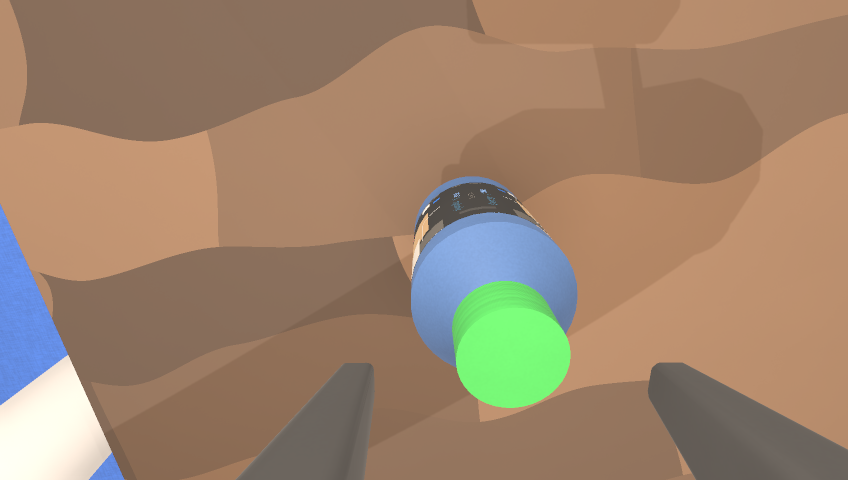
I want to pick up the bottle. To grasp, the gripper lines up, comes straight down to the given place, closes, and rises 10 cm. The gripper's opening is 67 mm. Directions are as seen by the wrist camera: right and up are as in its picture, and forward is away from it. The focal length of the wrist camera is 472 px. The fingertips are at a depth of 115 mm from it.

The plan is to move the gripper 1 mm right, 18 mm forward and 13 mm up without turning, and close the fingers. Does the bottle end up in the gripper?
Yes

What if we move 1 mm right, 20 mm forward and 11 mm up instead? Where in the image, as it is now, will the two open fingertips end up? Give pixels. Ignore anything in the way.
(386, 321) and (620, 320)

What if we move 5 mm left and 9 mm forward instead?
(357, 369) and (611, 369)

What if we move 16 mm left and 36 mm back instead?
(258, 443) and (657, 443)

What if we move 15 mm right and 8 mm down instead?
(436, 413) and (711, 413)

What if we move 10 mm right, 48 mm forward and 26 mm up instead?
(417, 263) and (611, 263)

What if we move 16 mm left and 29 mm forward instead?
(330, 352) and (549, 351)

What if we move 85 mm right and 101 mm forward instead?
(583, 314) and (729, 314)

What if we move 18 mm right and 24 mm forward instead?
(443, 356) and (671, 356)
